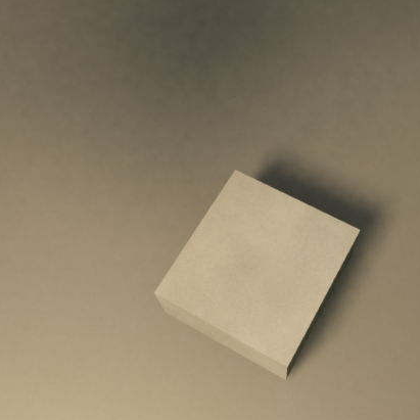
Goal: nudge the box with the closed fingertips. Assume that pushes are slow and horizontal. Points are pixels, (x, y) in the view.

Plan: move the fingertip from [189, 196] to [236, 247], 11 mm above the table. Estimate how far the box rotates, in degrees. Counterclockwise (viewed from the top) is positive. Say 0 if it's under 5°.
0
